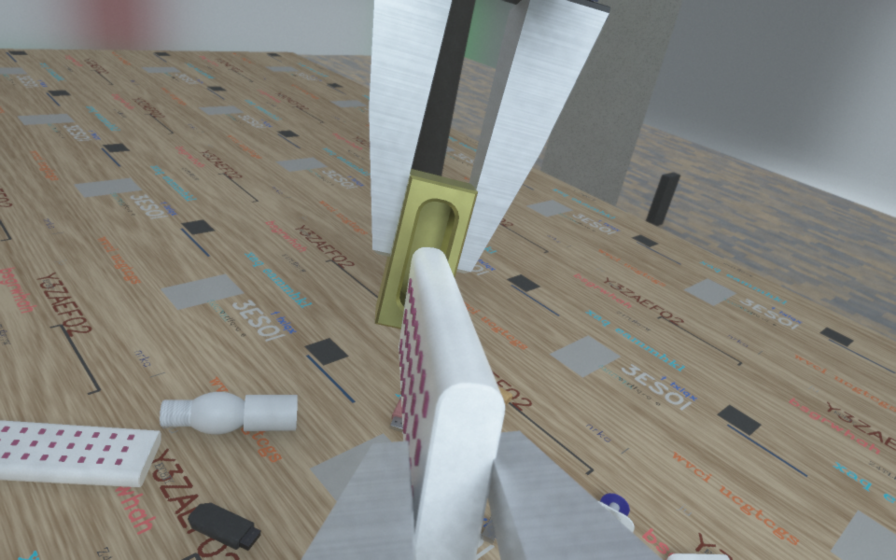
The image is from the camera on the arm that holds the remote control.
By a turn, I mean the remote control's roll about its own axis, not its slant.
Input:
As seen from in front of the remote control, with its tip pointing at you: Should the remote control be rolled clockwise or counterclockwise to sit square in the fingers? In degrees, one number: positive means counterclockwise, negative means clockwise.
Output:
-12
